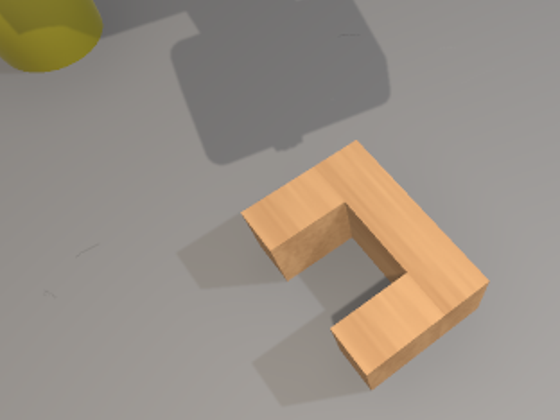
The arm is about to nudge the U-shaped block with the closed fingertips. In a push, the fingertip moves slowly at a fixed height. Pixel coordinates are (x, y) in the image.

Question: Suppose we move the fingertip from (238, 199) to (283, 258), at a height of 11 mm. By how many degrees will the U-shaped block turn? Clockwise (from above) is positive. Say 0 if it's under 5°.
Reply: -15
